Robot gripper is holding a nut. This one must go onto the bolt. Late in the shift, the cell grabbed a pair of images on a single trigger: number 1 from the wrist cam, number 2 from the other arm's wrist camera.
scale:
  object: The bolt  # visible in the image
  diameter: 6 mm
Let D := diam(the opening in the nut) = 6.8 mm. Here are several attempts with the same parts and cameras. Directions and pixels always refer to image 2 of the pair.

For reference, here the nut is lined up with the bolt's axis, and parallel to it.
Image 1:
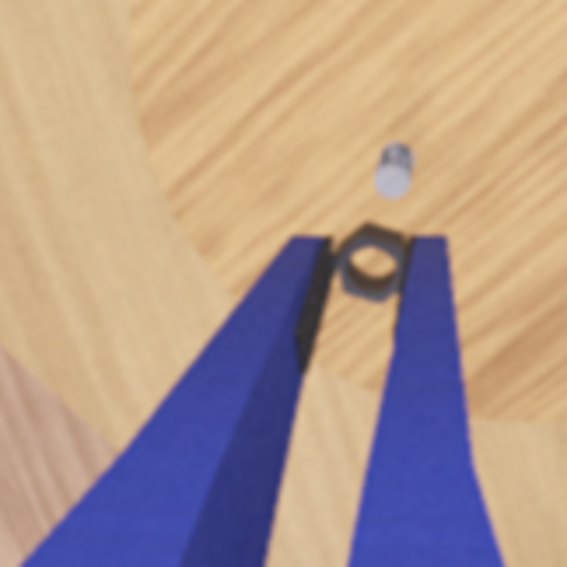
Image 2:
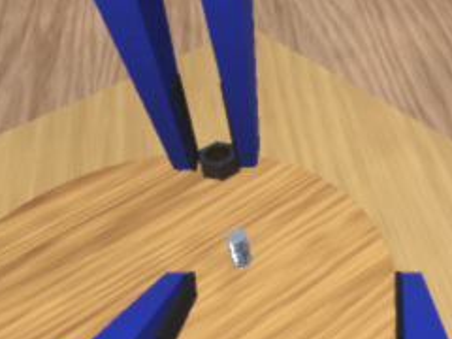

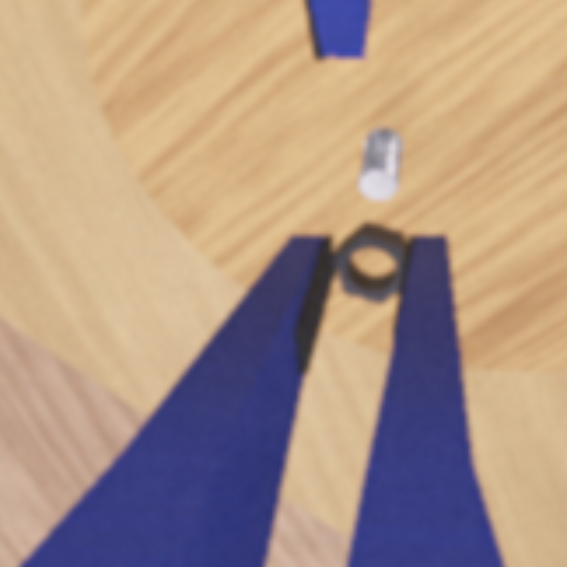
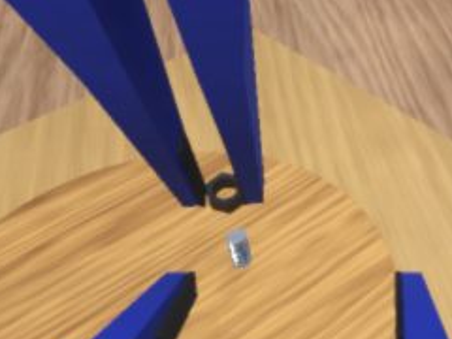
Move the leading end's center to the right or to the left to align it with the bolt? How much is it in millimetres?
0 mm

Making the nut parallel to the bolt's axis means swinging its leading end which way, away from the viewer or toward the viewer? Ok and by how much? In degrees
Toward, 16°

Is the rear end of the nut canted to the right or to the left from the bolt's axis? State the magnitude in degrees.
Left, 4°
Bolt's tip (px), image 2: (236, 235)
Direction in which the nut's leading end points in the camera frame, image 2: [0.01, 0.54, 0.84]

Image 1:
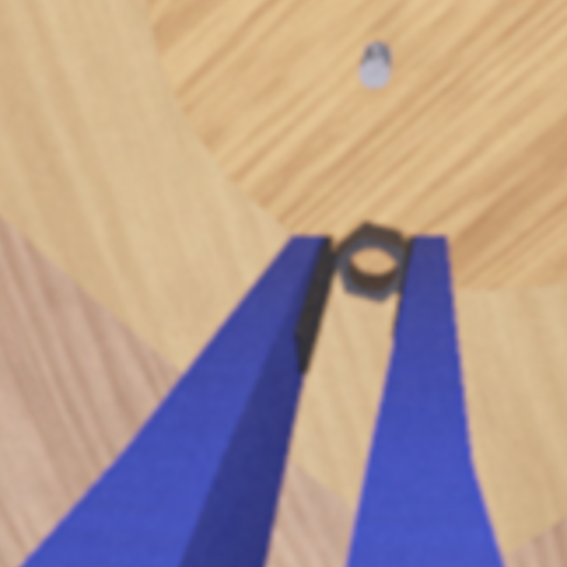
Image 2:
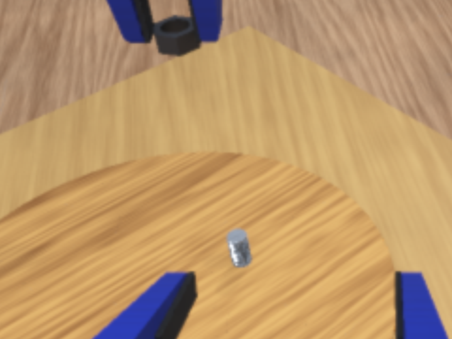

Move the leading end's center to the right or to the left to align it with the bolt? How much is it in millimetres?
Right, 3 mm

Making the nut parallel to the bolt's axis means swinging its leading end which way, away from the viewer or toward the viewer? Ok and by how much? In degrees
0°

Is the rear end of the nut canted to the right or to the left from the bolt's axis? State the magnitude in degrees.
0°
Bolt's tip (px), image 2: (236, 235)
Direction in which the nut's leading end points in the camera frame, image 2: [0.03, 0.75, 0.66]
